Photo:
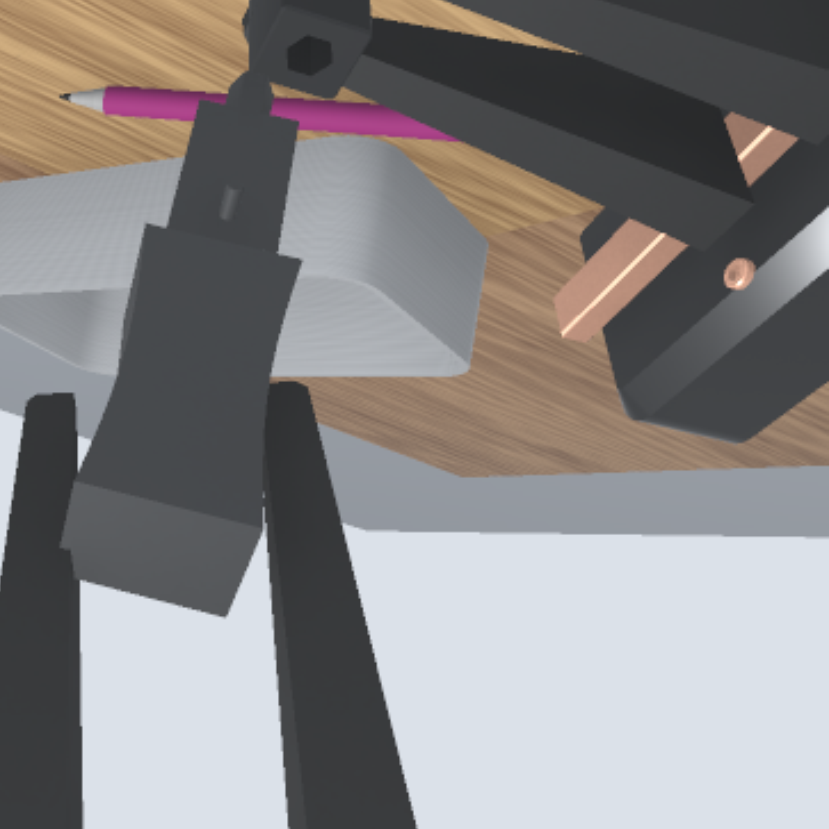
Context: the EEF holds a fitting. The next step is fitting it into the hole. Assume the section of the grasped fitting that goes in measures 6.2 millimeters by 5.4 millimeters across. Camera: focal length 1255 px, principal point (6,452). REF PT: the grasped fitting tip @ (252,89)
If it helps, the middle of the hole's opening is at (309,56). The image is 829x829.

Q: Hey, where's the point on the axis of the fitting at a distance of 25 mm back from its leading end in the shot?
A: (228,199)
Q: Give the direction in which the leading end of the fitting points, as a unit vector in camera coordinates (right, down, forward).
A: [0.24, -0.73, 0.63]
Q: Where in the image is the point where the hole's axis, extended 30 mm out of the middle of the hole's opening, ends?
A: (313,210)
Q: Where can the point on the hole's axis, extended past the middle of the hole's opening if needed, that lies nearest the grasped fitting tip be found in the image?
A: (309,75)
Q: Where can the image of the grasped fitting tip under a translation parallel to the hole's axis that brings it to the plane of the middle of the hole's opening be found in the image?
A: (252,70)
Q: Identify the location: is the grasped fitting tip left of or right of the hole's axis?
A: Left
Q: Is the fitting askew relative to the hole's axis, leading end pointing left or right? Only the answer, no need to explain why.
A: Right
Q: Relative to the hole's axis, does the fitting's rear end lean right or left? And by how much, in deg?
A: 6° left
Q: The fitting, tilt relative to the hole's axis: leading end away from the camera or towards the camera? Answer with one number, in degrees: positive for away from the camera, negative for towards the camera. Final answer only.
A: 7
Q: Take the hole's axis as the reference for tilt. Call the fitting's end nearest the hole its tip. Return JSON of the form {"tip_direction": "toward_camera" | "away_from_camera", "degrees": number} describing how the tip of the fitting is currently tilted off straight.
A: {"tip_direction": "away_from_camera", "degrees": 7}
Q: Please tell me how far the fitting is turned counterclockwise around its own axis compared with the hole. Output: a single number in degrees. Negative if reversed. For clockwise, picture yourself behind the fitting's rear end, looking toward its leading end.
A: 10
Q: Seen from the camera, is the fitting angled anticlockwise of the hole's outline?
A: Yes
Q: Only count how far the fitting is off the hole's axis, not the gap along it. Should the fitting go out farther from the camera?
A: No
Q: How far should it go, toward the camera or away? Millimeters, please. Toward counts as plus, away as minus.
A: +1.7 mm
